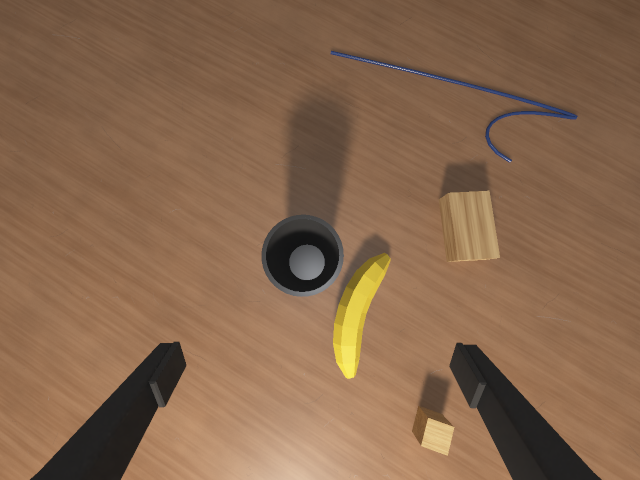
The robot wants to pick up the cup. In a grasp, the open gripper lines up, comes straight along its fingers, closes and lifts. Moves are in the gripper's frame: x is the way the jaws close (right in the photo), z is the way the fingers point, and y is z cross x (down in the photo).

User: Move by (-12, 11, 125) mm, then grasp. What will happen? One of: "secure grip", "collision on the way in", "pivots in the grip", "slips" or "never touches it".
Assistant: secure grip
